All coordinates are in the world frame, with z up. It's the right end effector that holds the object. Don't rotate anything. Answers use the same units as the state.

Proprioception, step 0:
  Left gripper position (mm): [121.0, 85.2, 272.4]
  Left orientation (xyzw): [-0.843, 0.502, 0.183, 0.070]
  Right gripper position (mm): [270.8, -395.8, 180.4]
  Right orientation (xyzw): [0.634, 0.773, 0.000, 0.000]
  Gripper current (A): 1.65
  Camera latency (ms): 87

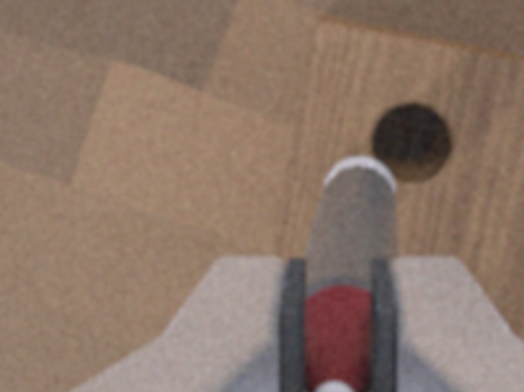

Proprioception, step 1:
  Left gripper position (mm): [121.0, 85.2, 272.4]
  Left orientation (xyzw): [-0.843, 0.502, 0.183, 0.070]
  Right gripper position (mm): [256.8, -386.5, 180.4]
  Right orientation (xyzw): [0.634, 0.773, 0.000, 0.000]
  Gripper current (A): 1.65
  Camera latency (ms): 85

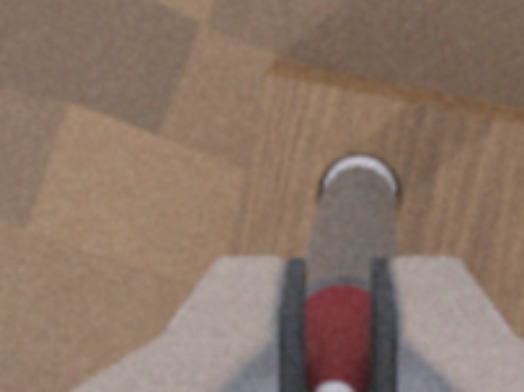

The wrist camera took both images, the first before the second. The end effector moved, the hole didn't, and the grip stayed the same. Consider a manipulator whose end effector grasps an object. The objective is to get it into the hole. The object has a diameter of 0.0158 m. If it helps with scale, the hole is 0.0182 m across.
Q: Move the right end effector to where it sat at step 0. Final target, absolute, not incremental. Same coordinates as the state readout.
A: [270.8, -395.8, 180.4]
